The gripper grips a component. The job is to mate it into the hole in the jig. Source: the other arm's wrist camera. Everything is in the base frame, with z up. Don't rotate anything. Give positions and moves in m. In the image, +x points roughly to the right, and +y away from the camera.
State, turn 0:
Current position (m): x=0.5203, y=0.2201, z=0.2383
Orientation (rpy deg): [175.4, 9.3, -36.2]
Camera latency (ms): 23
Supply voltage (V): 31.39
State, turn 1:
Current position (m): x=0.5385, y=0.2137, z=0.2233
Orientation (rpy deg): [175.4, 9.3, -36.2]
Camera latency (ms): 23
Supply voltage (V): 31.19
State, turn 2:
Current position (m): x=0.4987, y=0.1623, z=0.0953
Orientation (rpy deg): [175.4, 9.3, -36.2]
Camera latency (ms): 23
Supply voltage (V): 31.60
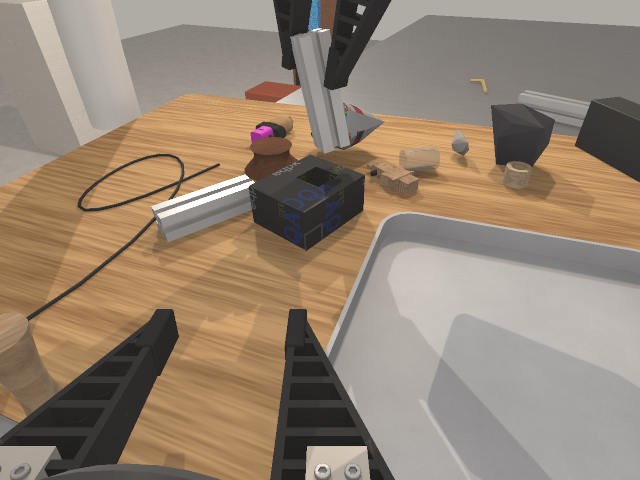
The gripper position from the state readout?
x=0.4987, y=0.1623, z=0.0953
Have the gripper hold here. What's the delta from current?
x=0.0000, y=0.0000, z=0.0000
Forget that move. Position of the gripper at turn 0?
x=0.5203, y=0.2201, z=0.2383
